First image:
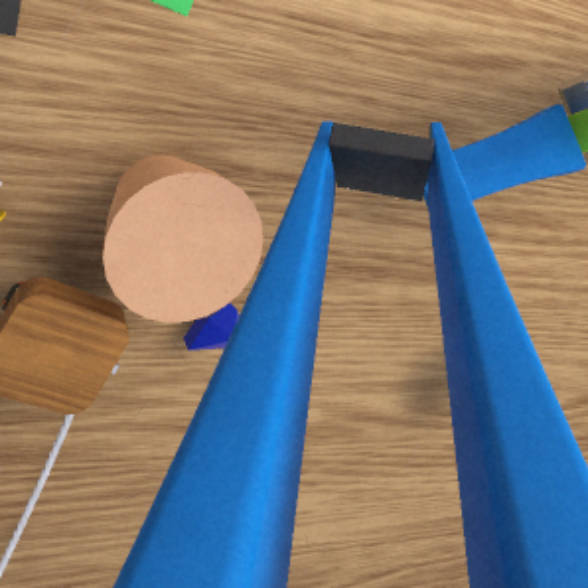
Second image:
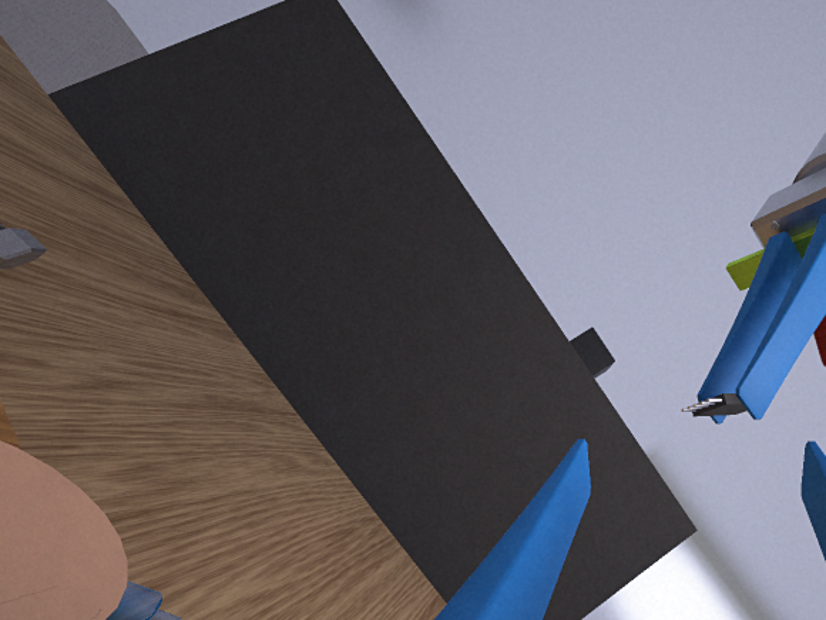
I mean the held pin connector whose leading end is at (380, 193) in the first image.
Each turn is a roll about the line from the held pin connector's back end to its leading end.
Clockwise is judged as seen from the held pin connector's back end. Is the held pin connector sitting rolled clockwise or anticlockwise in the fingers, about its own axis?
clockwise
